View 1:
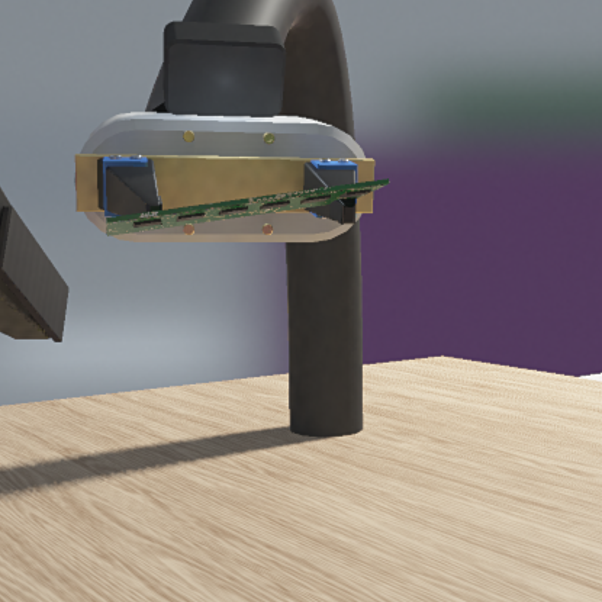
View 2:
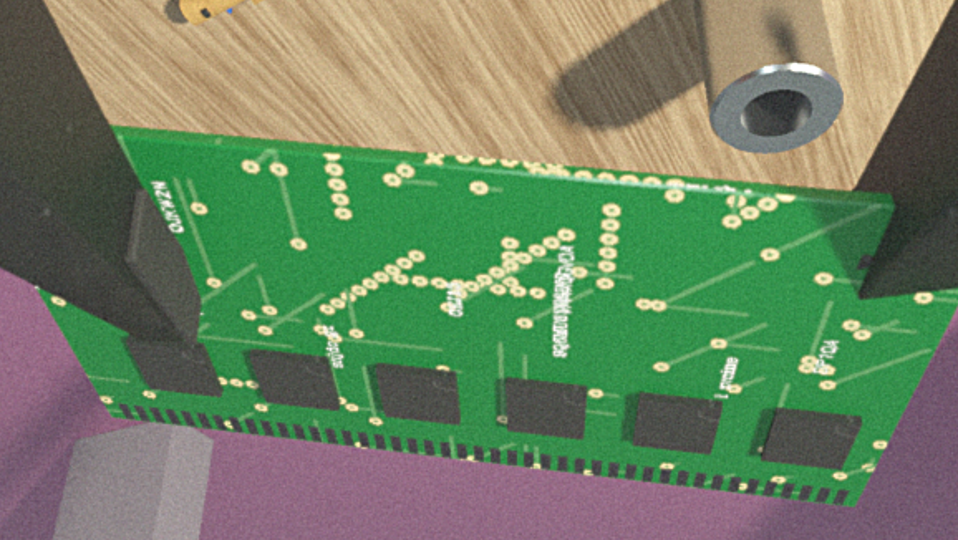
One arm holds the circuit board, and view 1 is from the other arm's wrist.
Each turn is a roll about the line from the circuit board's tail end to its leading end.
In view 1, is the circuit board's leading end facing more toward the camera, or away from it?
Toward

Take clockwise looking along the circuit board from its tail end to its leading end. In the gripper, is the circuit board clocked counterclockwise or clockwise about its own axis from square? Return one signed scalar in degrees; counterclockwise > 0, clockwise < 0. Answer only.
-8.5

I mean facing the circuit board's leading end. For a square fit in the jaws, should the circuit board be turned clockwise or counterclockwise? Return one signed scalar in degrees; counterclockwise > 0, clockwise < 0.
-8.5

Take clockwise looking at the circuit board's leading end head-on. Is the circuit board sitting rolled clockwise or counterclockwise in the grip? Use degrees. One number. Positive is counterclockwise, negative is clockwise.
8.5

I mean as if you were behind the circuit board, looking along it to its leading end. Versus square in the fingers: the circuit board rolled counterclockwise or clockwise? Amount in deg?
Clockwise, 8.5 degrees
